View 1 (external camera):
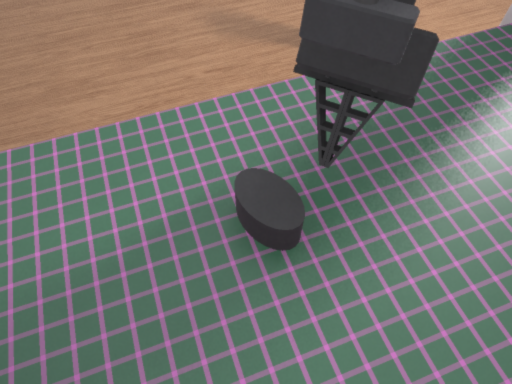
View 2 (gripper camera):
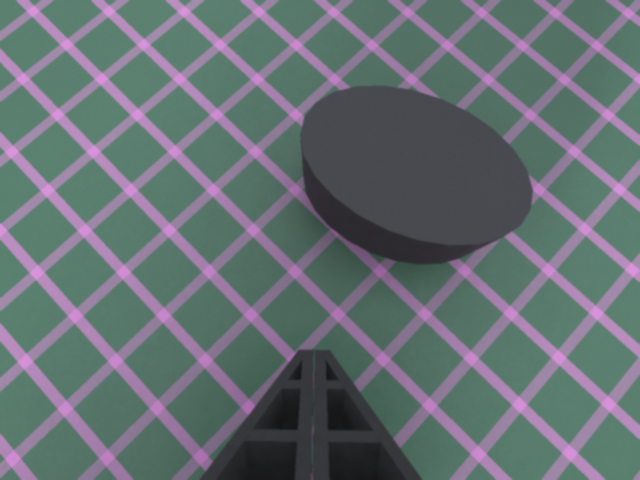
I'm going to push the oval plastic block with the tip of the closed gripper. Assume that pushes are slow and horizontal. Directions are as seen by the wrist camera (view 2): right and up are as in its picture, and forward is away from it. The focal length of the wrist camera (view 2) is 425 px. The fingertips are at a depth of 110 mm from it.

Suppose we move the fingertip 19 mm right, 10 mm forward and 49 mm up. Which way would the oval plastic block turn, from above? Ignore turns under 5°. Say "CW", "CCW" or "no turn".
CW

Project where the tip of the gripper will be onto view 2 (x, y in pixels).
(381, 193)

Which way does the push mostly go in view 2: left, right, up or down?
up

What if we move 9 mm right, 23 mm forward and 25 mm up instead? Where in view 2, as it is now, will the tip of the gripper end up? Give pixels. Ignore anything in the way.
(342, 274)
